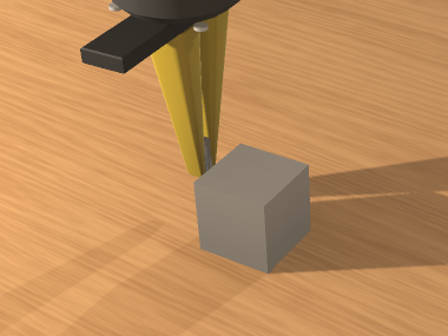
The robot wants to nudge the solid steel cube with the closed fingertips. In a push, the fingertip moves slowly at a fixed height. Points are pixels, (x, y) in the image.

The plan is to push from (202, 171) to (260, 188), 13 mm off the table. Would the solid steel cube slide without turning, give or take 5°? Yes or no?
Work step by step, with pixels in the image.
In the image, it goes mostly right.
The center of mass is at (254, 207). Projected to the push's height, it's at (254, 212).
The push's line passes above the center of mass.
Pushing right, above the center of mass, turns it clockwise.
Answer: No
